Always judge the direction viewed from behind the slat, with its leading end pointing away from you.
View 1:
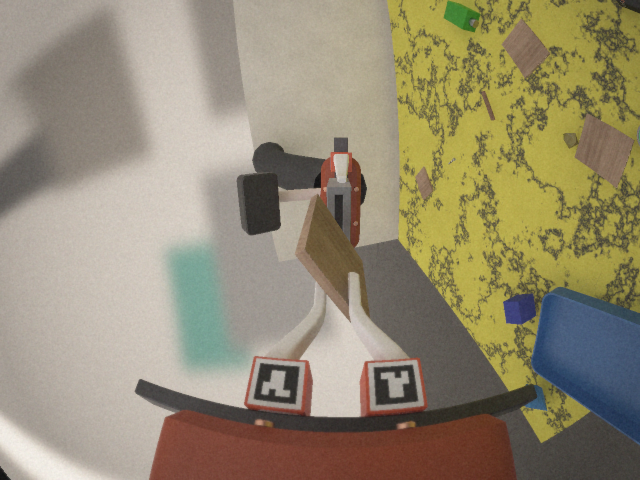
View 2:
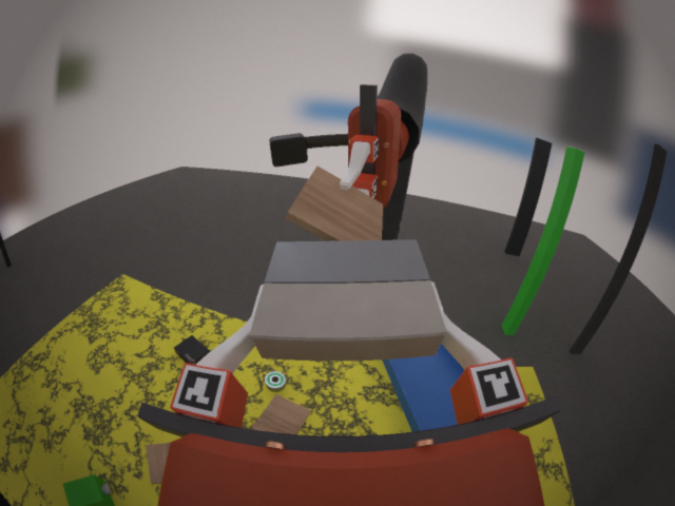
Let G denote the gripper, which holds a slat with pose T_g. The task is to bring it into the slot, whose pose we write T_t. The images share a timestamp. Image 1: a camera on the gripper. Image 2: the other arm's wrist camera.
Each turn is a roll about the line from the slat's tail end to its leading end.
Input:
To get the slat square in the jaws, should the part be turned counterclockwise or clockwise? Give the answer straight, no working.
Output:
clockwise
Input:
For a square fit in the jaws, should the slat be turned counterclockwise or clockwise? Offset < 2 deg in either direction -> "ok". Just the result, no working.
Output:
clockwise
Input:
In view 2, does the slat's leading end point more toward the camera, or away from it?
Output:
toward
